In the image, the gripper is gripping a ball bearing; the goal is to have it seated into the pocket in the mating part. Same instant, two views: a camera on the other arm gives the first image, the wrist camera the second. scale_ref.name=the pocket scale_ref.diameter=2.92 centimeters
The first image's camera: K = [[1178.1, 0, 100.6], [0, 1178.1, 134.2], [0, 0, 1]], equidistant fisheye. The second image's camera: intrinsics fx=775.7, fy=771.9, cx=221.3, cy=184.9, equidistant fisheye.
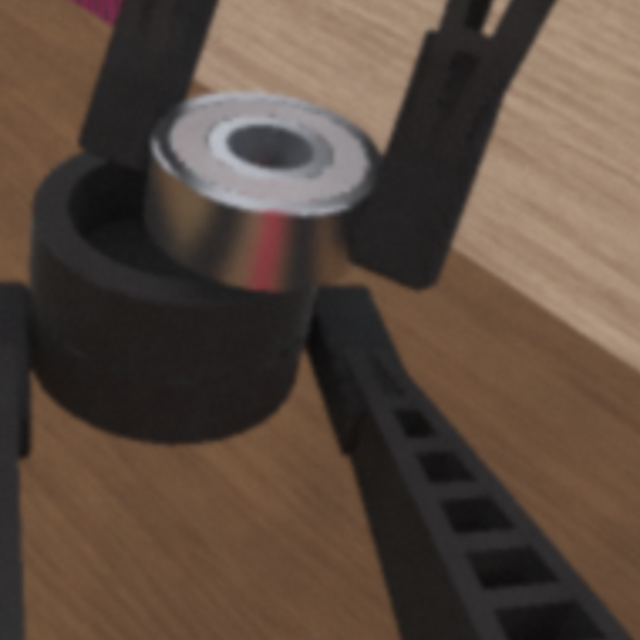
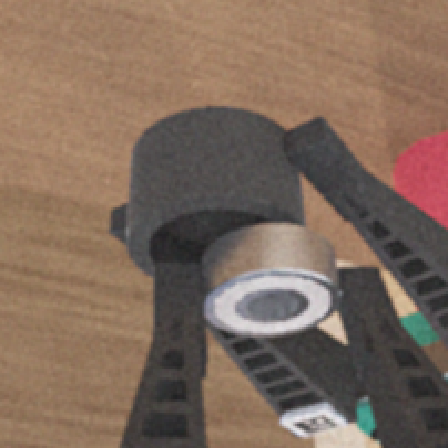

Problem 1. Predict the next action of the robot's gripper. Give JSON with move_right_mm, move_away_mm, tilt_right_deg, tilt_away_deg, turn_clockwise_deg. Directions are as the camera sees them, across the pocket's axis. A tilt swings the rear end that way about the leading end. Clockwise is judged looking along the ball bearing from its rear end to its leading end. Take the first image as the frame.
{"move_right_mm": -9.7, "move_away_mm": 4.5, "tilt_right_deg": 0, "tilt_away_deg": 0, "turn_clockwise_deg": 0}
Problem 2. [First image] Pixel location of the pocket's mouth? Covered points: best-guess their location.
(180, 211)
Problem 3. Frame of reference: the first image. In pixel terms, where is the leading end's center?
(257, 221)
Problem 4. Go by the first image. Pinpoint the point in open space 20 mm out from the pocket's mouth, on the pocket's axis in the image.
(198, 73)
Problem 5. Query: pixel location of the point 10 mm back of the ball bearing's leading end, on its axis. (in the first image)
(269, 152)
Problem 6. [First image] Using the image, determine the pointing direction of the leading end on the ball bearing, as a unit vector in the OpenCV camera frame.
[-0.08, 0.87, 0.49]
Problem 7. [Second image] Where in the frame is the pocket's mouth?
(217, 248)
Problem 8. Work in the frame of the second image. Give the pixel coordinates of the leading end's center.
(268, 261)
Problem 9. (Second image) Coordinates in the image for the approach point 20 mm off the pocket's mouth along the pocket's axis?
(220, 333)
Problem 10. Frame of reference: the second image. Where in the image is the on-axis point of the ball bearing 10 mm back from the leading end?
(272, 303)
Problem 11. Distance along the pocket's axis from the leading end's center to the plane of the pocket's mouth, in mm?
3.1 mm
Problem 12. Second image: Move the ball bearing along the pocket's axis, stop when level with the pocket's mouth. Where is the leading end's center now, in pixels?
(267, 249)
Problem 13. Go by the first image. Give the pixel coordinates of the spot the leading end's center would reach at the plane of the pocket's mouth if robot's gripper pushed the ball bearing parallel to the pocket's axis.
(253, 241)
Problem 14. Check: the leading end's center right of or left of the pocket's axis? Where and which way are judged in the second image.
right
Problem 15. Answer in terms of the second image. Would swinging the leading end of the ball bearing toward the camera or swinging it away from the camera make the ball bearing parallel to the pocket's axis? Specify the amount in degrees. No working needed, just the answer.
0°
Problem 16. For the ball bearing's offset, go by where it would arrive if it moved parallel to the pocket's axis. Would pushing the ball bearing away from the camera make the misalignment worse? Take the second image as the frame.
Yes
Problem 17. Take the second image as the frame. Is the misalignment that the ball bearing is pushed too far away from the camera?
Yes
